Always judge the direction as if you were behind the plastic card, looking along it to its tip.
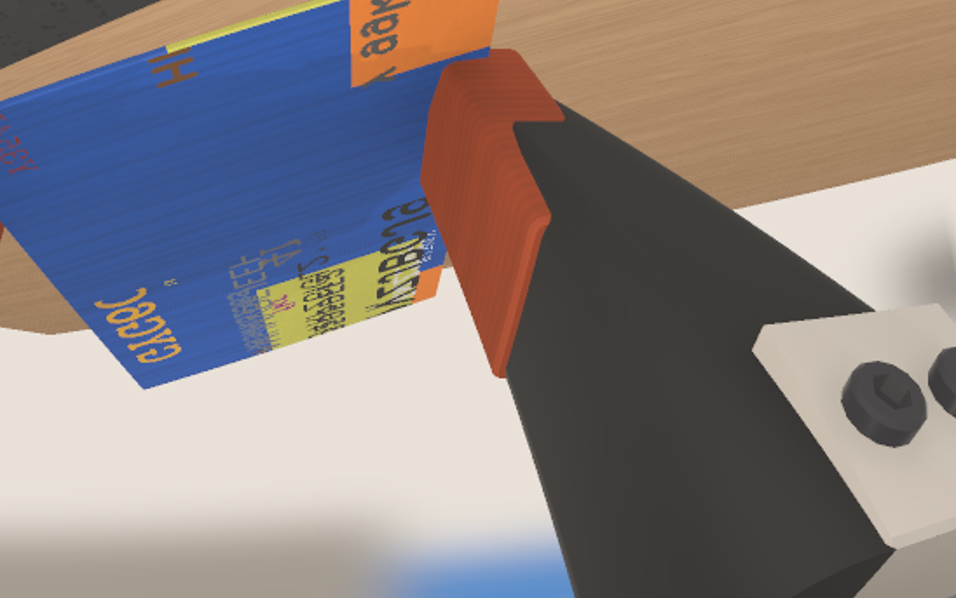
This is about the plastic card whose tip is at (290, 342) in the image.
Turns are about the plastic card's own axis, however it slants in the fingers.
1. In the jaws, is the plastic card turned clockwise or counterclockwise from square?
counterclockwise
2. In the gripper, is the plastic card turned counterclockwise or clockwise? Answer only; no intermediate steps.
counterclockwise
